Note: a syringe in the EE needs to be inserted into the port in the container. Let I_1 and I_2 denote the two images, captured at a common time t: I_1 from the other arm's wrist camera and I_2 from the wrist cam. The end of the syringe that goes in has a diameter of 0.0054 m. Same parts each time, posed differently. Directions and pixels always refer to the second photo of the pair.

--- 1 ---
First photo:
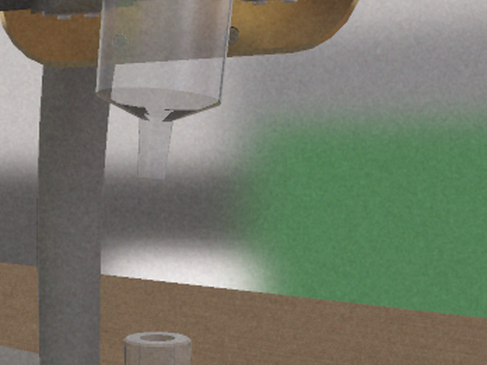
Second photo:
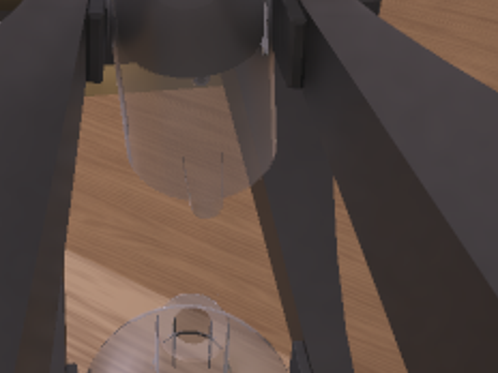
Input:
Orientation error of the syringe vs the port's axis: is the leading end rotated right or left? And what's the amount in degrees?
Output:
5.3° right
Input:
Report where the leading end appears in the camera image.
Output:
(206, 206)
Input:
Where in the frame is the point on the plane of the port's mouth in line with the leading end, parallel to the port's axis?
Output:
(200, 322)

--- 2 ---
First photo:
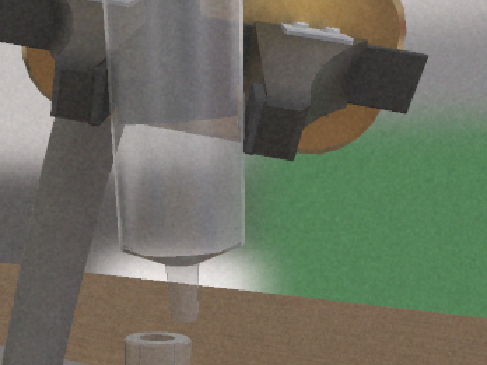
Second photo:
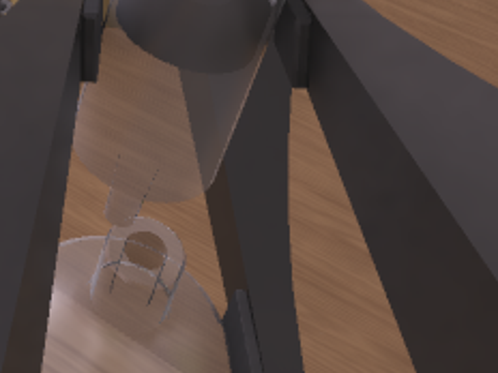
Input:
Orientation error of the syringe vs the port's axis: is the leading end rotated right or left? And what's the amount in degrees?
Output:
1.1° left
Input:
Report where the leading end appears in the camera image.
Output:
(119, 215)
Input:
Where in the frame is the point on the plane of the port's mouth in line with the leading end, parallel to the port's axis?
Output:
(114, 232)

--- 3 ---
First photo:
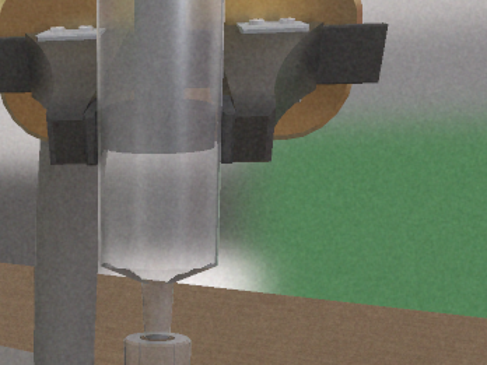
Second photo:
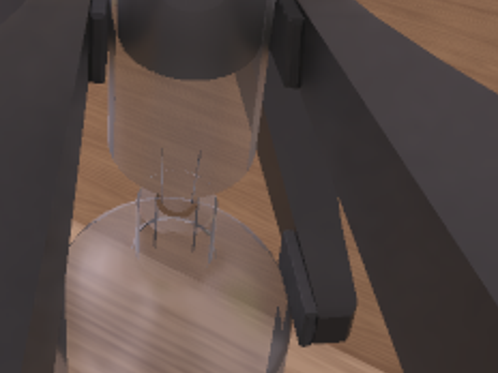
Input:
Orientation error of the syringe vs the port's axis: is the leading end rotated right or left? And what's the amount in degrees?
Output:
0.0°
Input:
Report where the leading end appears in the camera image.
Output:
(177, 199)
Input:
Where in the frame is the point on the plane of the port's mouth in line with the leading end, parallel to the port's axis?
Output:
(177, 200)

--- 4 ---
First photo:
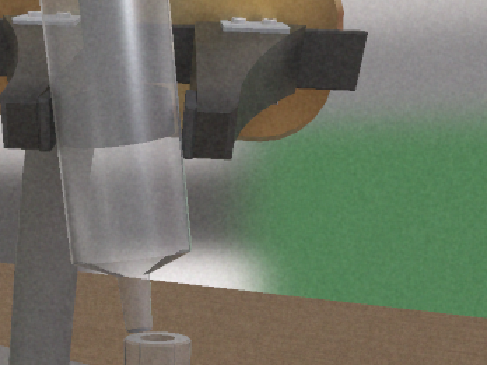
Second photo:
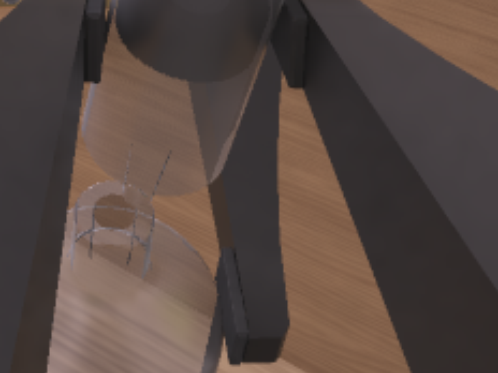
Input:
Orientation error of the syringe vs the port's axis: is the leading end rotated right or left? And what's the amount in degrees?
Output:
6.2° left
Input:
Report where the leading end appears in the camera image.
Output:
(137, 194)
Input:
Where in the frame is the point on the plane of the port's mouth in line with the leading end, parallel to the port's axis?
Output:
(136, 201)

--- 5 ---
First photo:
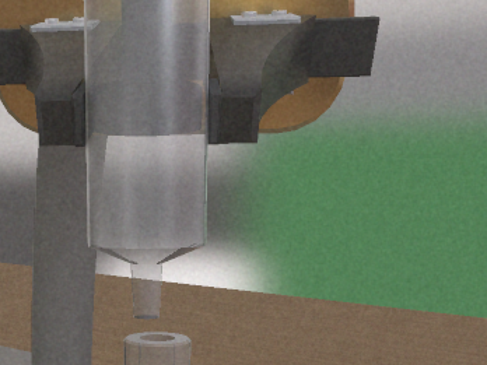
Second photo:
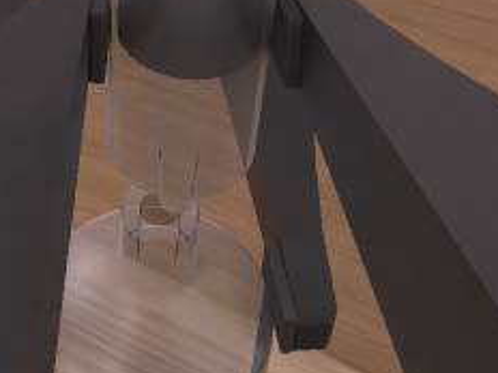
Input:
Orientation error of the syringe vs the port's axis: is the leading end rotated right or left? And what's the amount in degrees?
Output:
0.3° left
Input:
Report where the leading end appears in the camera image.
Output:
(175, 201)
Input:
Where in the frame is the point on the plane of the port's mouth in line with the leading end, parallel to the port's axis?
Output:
(173, 217)

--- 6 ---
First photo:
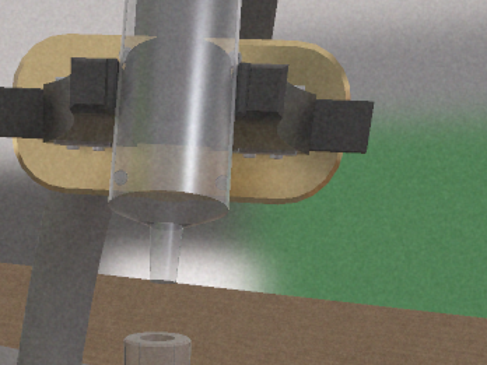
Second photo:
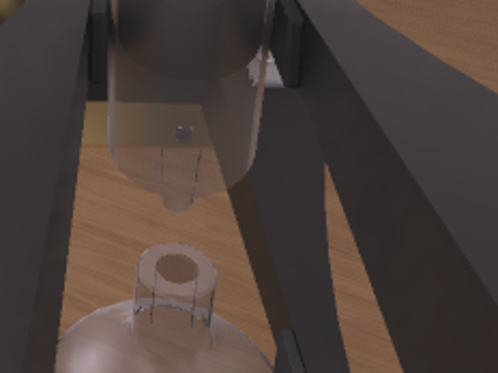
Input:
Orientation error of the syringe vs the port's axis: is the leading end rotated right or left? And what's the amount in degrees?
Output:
1.6° right
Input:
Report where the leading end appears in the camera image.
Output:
(177, 199)
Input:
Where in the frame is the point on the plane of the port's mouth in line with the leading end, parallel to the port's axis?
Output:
(170, 257)
